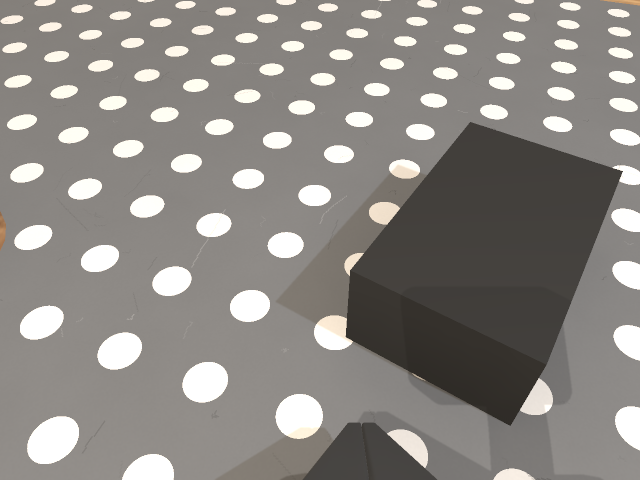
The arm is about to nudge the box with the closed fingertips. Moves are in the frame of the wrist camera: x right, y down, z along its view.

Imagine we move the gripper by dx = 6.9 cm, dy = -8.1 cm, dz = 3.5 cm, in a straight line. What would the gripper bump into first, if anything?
The box

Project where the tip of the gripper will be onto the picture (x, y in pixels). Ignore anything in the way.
(576, 137)

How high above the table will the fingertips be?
4.2 cm
